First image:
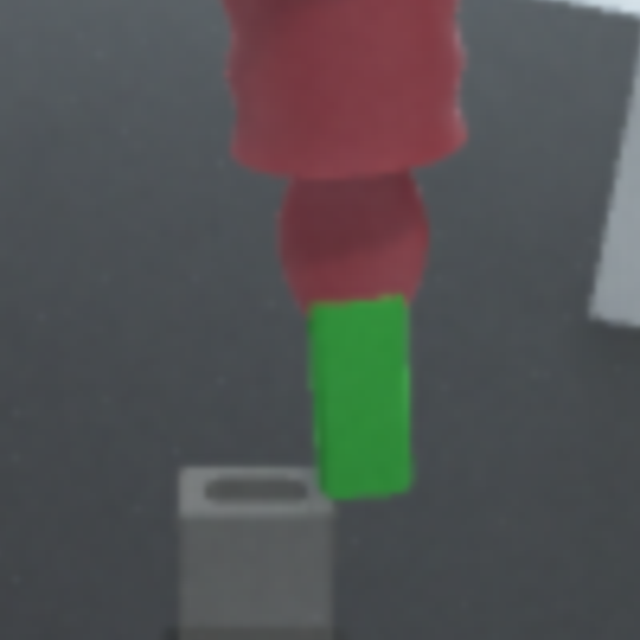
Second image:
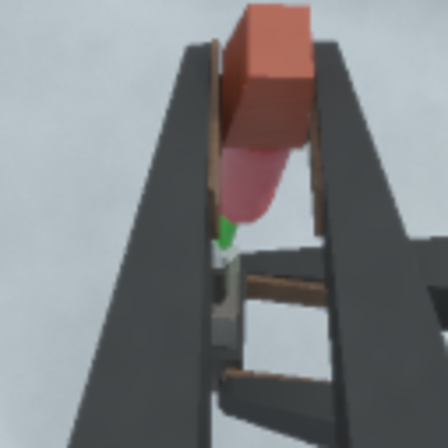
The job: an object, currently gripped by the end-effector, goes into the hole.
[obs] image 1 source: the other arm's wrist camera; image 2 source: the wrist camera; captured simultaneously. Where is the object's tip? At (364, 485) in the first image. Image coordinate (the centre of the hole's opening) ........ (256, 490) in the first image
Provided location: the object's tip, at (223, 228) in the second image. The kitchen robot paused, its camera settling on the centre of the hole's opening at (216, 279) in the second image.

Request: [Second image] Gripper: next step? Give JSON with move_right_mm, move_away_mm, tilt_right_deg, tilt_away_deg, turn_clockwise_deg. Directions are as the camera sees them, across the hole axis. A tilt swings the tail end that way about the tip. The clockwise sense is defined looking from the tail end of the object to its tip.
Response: {"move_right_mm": -1.0, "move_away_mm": -7.7, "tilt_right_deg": -5, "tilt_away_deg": 4, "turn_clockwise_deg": 4}
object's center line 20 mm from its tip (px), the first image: (352, 233)
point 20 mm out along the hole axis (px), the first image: (256, 229)
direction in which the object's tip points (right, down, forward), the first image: [0.06, 0.91, 0.40]
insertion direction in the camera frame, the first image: [0.00, 0.95, 0.32]
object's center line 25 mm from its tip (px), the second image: (240, 173)
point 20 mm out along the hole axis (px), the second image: (217, 230)
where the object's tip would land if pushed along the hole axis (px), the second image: (223, 230)
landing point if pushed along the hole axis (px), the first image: (364, 495)

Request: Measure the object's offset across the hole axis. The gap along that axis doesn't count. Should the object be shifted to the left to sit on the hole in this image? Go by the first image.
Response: Yes

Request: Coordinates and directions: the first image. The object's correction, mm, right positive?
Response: -8 mm
